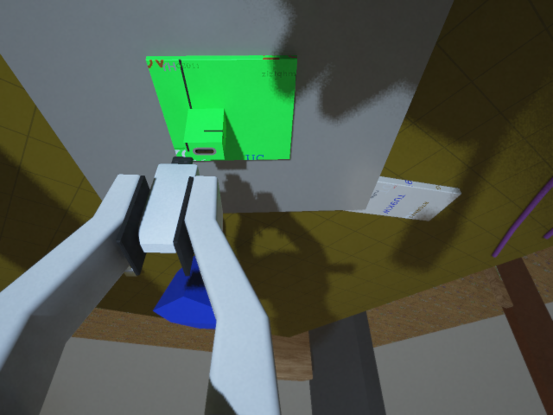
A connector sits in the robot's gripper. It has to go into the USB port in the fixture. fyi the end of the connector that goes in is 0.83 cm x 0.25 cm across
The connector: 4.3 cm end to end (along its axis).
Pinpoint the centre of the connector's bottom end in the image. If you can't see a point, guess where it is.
(183, 158)
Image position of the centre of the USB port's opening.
(204, 151)
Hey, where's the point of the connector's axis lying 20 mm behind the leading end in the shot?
(173, 194)
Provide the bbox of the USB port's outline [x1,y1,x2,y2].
[195, 149, 214, 153]
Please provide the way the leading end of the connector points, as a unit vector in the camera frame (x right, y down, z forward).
[0.01, -0.76, 0.65]
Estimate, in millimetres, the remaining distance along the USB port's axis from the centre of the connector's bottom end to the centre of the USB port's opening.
15.0 mm
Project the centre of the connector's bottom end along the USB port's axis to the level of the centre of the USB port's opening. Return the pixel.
(187, 132)
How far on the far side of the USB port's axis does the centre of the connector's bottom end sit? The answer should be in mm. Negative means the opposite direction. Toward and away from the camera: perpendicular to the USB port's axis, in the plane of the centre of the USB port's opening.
-9.9
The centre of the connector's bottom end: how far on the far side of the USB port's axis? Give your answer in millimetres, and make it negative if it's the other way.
-9.9
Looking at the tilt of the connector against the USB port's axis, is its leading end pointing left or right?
right
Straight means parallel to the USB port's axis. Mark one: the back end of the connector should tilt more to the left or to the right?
right
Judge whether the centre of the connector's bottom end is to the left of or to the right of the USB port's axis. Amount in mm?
left, 8.5 mm
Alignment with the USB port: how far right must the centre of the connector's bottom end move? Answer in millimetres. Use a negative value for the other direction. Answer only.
8.5
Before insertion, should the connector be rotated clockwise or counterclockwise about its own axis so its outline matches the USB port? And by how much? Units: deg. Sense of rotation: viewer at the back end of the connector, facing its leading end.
0°
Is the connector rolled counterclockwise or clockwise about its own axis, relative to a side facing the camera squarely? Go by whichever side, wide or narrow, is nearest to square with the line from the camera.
counterclockwise
